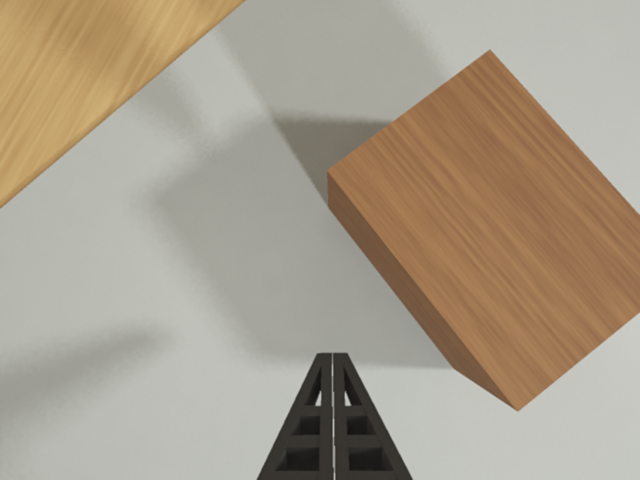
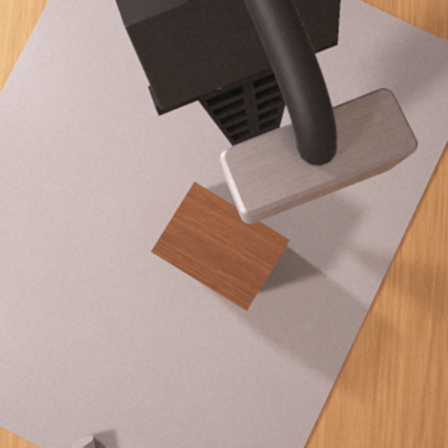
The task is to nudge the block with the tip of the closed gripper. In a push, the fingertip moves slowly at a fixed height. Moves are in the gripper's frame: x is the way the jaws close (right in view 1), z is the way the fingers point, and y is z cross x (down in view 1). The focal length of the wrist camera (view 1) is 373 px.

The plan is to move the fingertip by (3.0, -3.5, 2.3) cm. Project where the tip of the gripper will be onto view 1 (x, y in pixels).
(432, 215)

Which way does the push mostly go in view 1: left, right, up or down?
up

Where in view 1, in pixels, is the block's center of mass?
(469, 232)

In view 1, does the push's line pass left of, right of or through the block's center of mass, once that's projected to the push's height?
Left of it

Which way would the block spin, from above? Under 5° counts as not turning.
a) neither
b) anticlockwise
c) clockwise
c

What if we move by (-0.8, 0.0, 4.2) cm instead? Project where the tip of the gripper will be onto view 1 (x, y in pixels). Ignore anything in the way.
(310, 282)

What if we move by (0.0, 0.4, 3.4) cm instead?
(331, 300)
